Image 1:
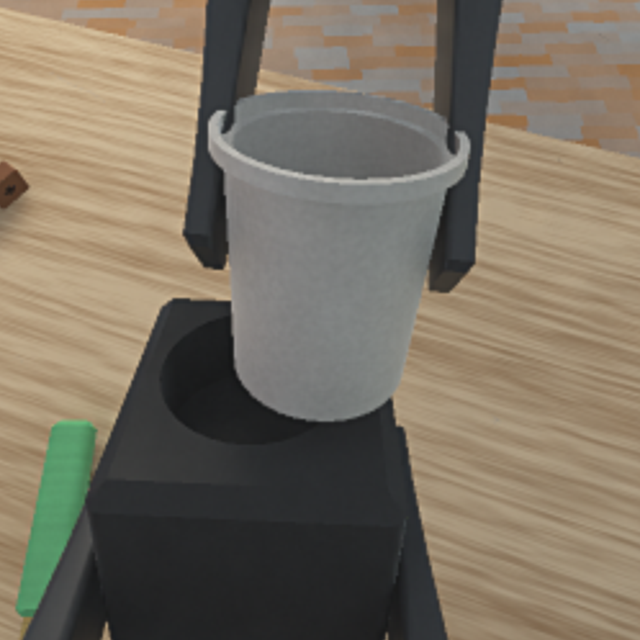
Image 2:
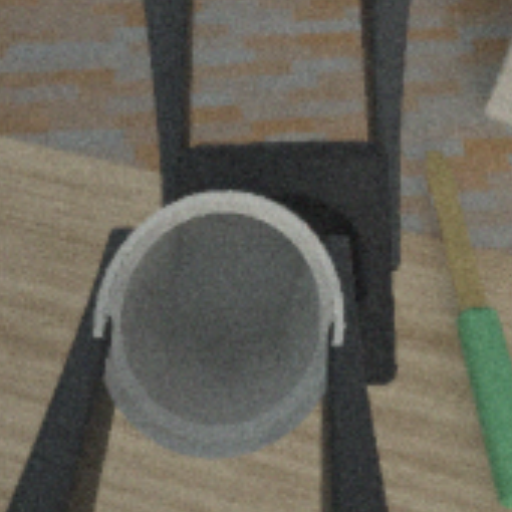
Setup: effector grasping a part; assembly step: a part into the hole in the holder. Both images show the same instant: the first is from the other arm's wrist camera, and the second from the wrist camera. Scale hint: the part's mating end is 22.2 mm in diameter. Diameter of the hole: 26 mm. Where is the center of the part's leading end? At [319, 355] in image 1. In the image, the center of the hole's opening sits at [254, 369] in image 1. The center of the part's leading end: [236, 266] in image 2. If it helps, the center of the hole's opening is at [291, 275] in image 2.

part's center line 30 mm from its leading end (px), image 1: [337, 144]
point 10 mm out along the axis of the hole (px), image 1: [255, 312]
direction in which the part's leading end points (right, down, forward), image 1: [-0.06, 0.89, 0.45]
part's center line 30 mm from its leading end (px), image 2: [221, 316]
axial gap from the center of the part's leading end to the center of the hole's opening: 5.6 mm
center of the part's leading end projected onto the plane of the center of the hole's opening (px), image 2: [238, 259]
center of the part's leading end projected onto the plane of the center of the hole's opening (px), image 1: [316, 387]

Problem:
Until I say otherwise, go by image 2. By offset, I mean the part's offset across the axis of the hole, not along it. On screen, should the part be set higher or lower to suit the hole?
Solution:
lower

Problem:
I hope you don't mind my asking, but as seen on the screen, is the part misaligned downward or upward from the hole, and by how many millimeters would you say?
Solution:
Upward, 2.6 mm
